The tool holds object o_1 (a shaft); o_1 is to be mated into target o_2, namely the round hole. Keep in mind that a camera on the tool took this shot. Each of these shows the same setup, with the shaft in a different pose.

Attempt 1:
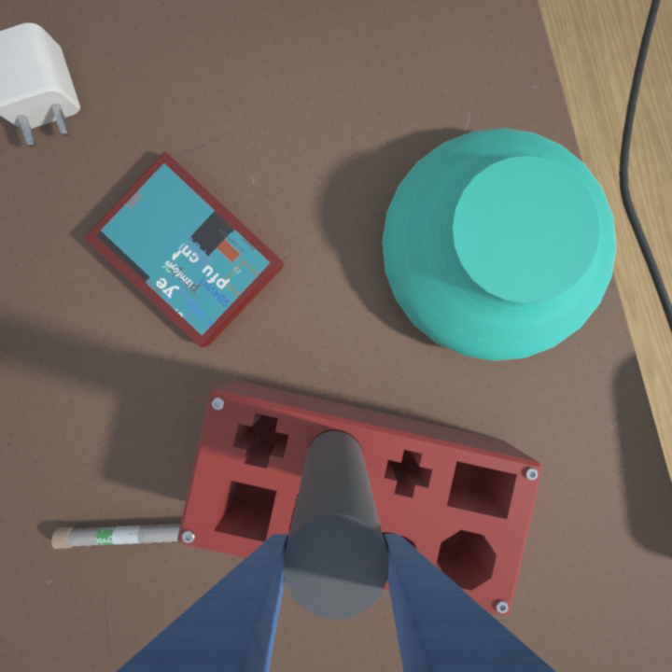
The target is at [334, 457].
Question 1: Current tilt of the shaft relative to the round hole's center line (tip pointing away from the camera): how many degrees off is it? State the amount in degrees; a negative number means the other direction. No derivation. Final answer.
0

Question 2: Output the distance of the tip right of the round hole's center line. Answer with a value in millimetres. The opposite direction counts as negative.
0.0
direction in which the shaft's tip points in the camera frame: [-0.01, 0.00, 1.00]

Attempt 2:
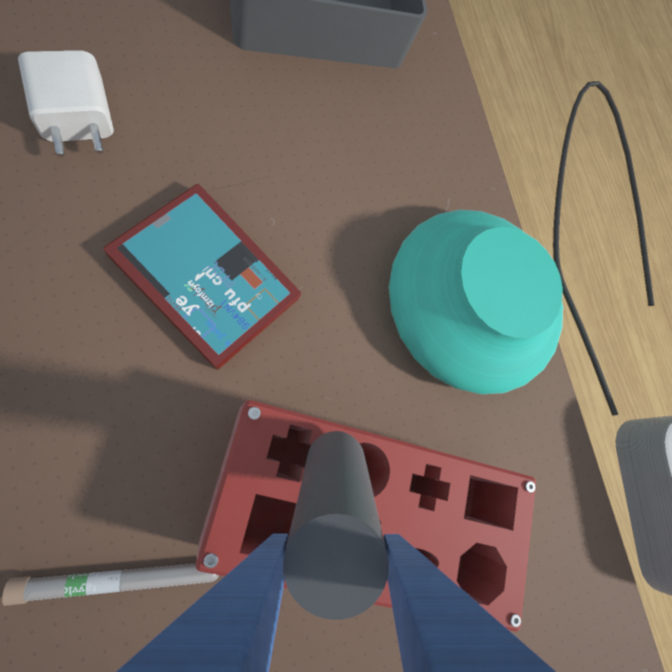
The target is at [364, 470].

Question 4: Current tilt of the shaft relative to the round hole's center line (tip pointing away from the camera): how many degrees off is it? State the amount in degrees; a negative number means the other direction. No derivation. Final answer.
12

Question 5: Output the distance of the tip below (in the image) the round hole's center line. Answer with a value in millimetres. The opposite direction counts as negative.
-2.1
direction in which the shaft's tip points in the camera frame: [0.00, 0.00, 1.00]

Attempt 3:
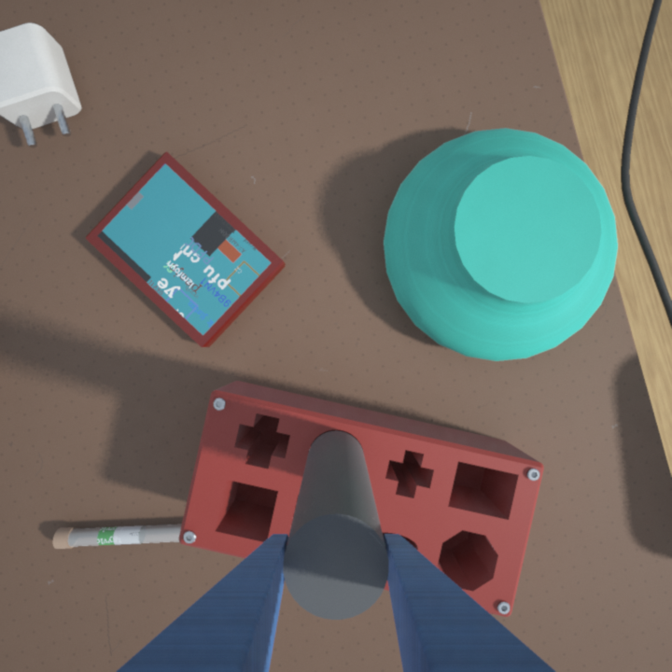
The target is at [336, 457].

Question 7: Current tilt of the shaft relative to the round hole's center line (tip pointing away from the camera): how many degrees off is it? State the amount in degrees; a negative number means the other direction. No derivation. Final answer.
0

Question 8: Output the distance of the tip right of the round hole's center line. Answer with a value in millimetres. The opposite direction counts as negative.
0.0
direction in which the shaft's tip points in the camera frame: [0.00, 0.00, 1.00]

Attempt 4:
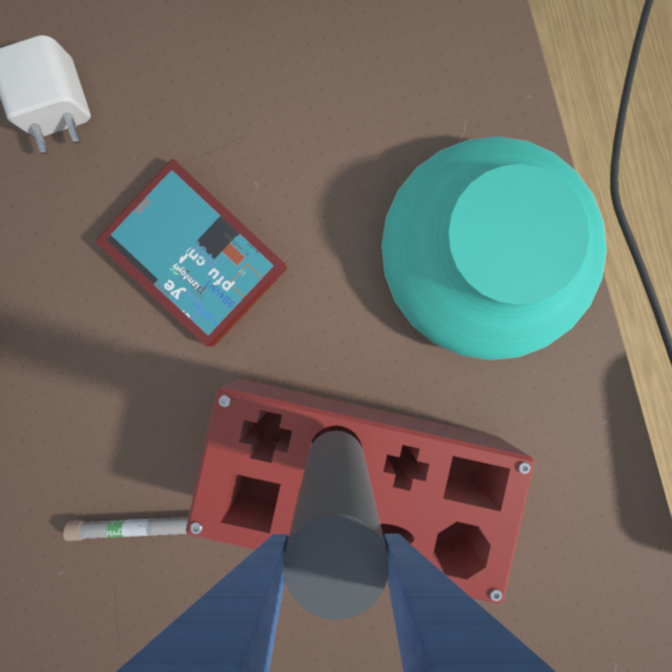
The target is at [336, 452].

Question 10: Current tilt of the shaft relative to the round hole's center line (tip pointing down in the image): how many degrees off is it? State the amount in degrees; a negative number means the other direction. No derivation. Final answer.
0

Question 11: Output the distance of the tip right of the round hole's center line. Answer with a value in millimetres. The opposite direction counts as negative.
0.0
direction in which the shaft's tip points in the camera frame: [0.00, 0.00, 1.00]

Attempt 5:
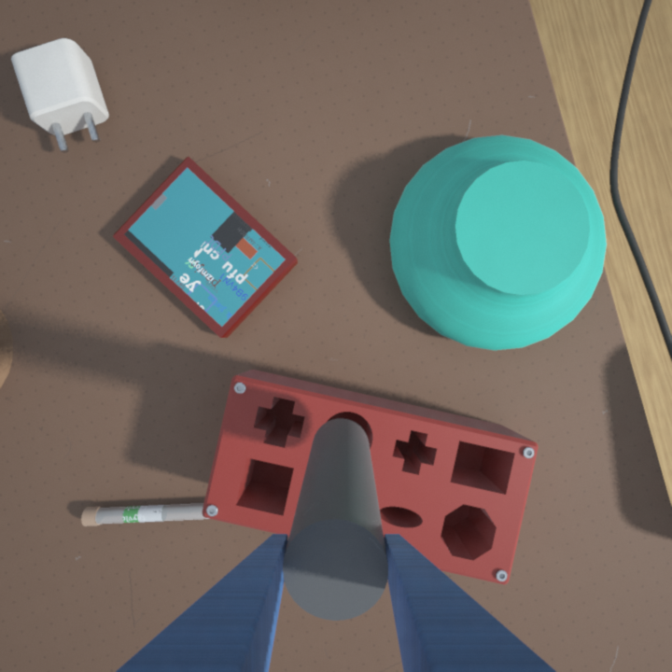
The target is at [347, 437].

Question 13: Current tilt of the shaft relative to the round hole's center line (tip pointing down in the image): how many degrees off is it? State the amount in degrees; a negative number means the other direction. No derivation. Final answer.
-5

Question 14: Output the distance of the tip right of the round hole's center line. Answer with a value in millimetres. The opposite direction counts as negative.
-3.4
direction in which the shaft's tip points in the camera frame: [0.02, -0.07, 1.00]

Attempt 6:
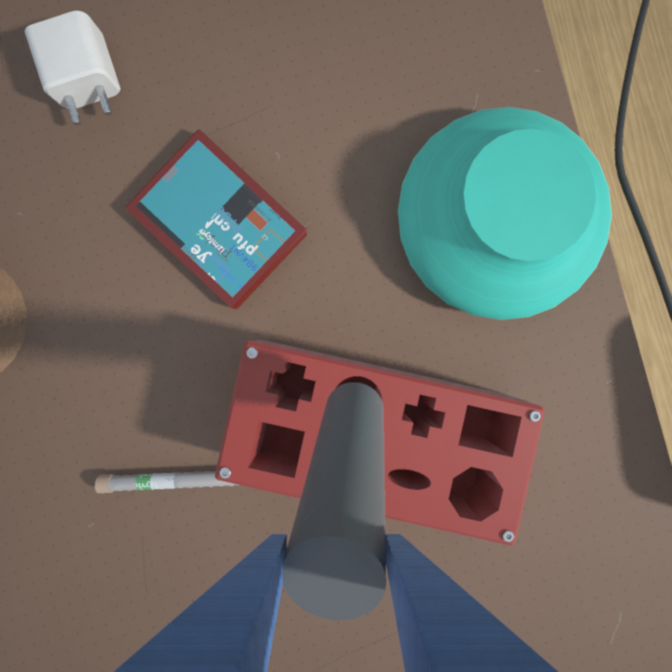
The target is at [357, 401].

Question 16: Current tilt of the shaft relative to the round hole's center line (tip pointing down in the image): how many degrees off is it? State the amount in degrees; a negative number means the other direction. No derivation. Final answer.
-17

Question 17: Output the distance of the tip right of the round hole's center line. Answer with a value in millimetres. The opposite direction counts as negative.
-2.5
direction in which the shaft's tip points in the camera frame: [0.10, -0.29, 0.95]

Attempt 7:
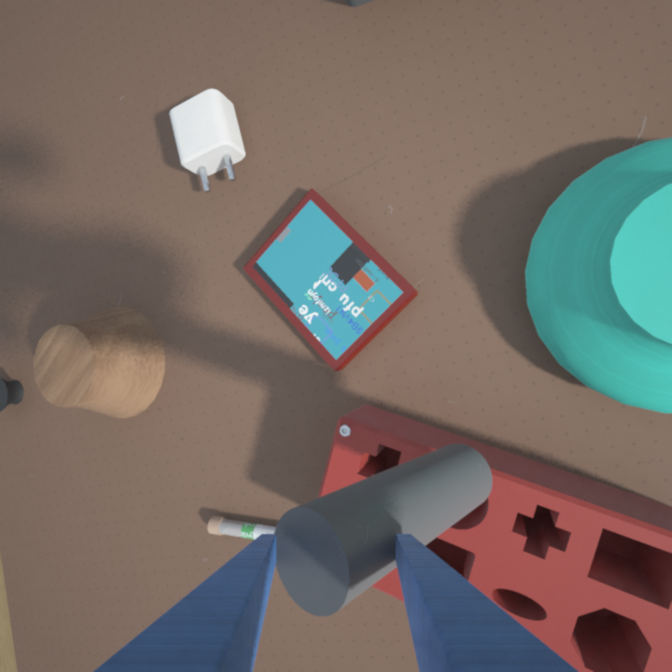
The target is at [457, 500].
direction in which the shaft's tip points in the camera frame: [0.64, 0.02, 0.77]

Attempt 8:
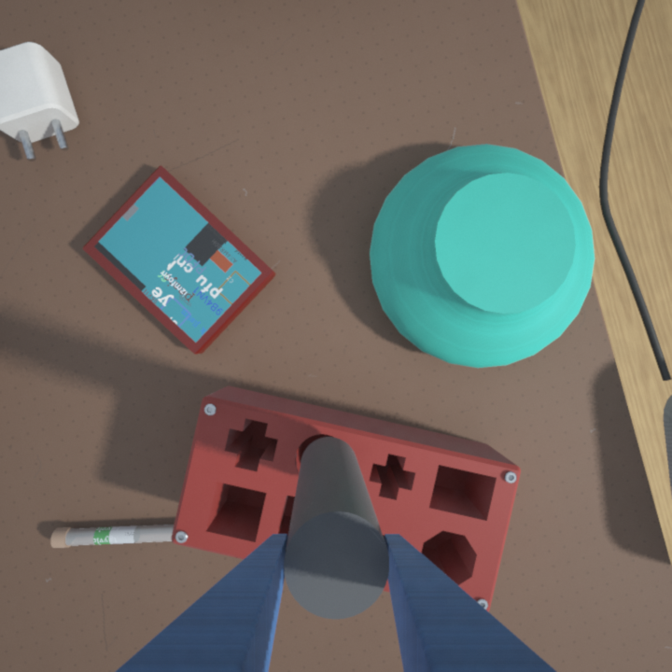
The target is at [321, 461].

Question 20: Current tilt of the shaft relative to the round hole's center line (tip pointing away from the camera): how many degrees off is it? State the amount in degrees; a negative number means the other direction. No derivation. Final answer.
2

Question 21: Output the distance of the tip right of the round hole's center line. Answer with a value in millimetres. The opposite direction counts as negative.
3.5
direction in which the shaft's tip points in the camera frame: [-0.04, 0.03, 1.00]
